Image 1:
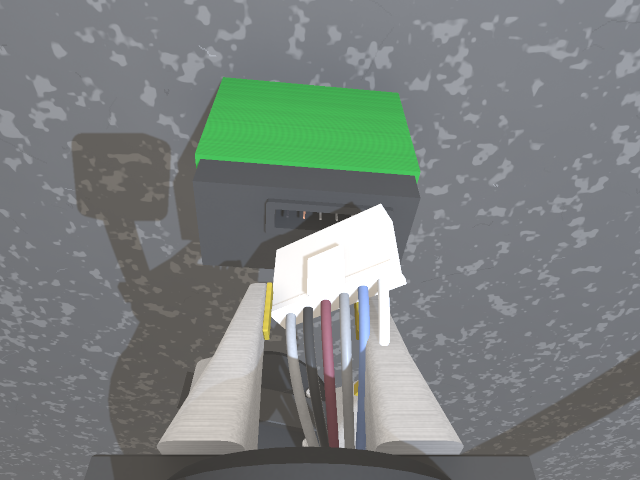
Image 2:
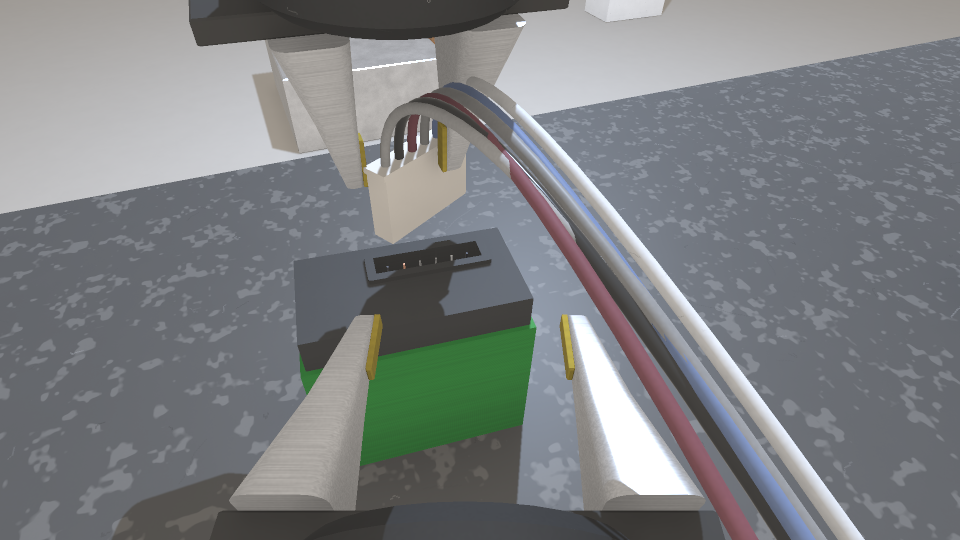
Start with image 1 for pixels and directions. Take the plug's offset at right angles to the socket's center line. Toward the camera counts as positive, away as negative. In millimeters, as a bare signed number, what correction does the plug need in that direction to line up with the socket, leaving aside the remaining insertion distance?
-7.0
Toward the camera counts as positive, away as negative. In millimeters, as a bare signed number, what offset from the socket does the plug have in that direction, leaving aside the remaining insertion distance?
7.0
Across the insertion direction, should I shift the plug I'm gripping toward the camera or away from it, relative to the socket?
I should shift it away from the camera.
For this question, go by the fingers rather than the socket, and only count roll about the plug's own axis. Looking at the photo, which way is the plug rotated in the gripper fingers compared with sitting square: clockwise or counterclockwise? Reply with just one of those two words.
counterclockwise
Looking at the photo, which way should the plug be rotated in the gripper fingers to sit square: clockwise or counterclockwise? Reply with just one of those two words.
clockwise
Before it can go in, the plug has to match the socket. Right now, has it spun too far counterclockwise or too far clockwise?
counterclockwise
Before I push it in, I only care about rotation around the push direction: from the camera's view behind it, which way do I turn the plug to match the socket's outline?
Clockwise
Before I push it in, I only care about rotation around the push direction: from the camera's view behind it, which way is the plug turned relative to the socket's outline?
Counterclockwise
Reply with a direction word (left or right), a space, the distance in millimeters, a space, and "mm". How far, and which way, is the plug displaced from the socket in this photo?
right 1.3 mm
